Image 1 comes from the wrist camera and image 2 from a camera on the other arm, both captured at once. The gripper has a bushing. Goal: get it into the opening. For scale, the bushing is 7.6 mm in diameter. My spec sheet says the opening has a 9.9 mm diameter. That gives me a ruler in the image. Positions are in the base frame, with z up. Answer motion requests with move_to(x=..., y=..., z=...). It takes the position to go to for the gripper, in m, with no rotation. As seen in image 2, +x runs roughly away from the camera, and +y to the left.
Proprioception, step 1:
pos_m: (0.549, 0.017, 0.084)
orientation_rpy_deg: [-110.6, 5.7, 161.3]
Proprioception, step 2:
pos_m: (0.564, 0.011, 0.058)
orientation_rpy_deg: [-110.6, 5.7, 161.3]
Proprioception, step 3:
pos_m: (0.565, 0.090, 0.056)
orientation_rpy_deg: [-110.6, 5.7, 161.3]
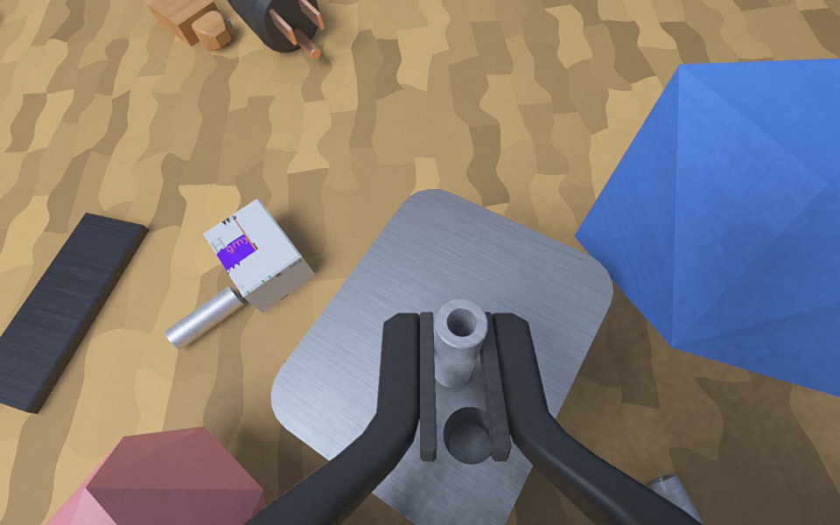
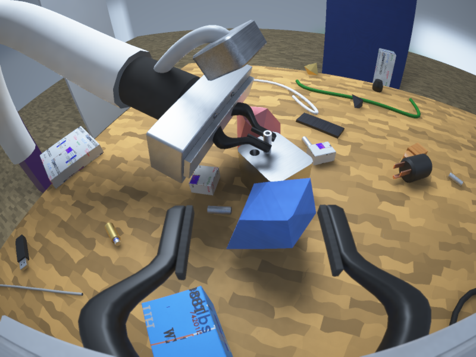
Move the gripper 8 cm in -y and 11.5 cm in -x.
move_to(x=0.450, y=0.010, z=0.056)
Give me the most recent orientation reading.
[-110.6, 5.7, 161.3]
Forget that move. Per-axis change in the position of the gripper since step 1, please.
(0.016, 0.073, -0.028)
